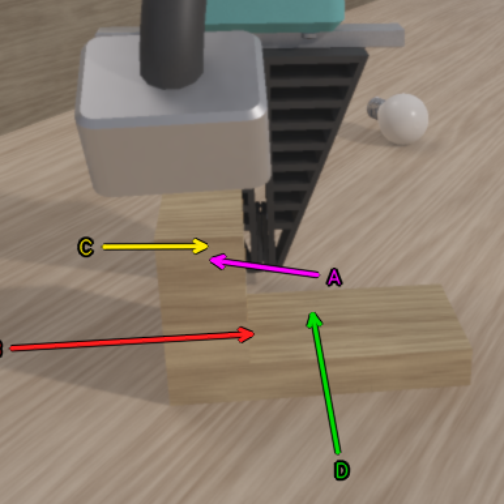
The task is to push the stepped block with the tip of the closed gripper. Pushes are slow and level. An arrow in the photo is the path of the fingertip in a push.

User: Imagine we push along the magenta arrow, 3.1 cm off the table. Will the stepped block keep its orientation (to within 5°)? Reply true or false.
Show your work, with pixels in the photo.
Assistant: The push goes from (317, 274) to (212, 260).
In the photo, it goes mostly left.
The center of mass is at (267, 309). Projected to the push's height, it's at (265, 268).
The push's line passes through the center of mass.
Pushing left, through the center of mass, slides it with almost no turn.
Answer: true
